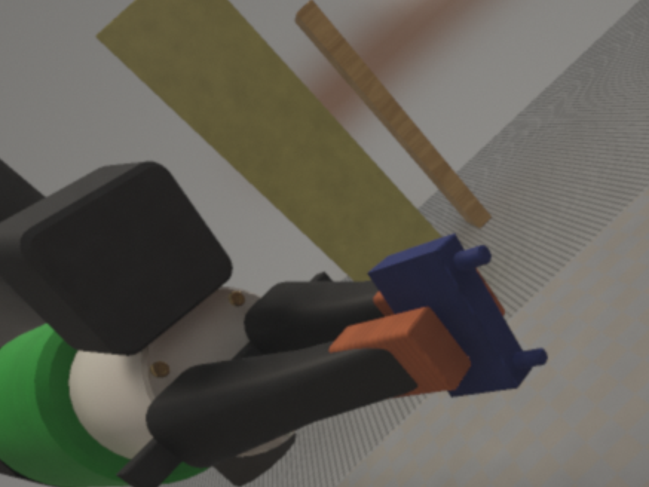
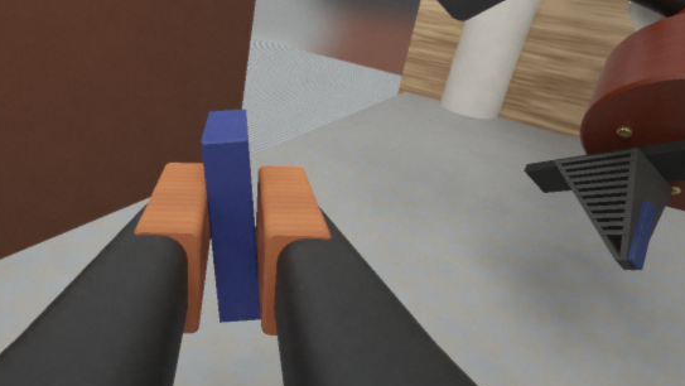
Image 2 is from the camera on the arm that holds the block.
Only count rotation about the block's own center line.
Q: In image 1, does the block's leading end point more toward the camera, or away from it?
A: toward

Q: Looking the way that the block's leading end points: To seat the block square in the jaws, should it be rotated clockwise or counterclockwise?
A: clockwise

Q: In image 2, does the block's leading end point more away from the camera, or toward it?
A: away
